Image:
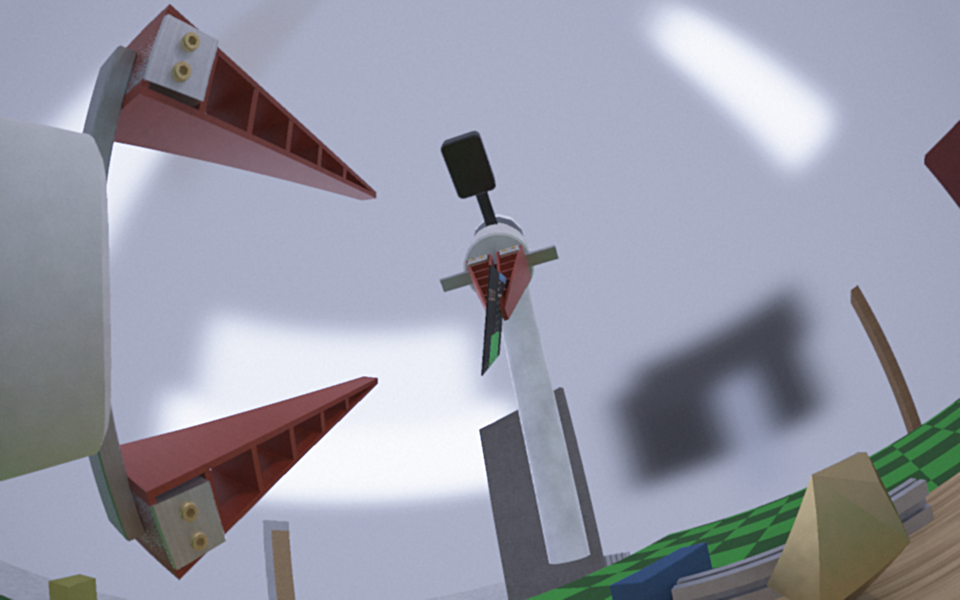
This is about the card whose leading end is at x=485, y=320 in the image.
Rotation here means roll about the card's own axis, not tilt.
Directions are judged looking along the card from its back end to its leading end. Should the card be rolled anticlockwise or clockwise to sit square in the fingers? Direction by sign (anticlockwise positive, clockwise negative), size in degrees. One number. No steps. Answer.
-20

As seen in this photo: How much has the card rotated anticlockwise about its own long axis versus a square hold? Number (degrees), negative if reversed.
-20
